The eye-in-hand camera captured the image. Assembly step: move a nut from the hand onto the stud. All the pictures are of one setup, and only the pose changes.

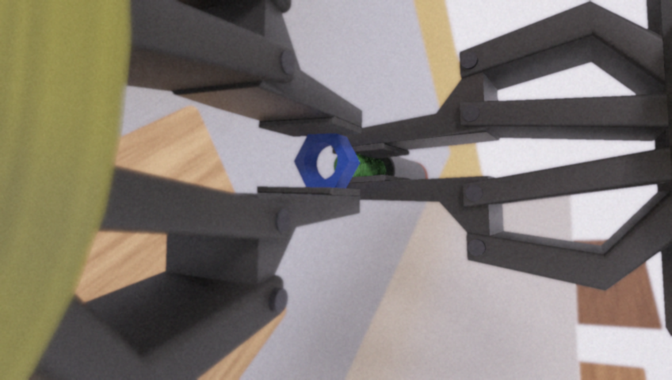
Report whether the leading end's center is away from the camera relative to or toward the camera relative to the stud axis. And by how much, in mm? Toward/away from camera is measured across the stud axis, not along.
0.0 mm

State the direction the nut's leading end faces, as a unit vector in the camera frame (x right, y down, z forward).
[0.43, 0.02, 0.90]

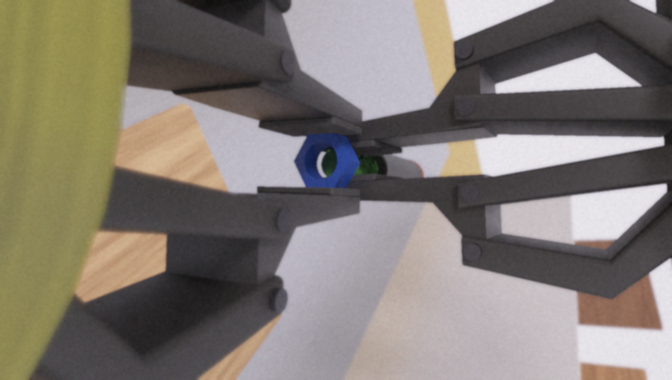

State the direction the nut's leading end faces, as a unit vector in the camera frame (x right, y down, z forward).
[0.44, 0.03, 0.90]

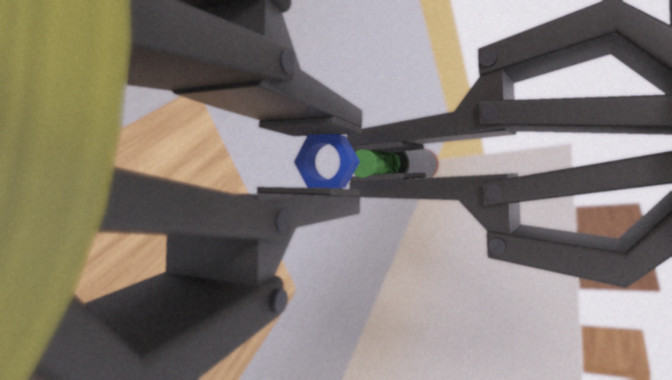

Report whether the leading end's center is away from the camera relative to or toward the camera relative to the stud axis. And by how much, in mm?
Away, 5.4 mm

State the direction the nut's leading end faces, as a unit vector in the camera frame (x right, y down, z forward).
[0.34, -0.05, 0.94]
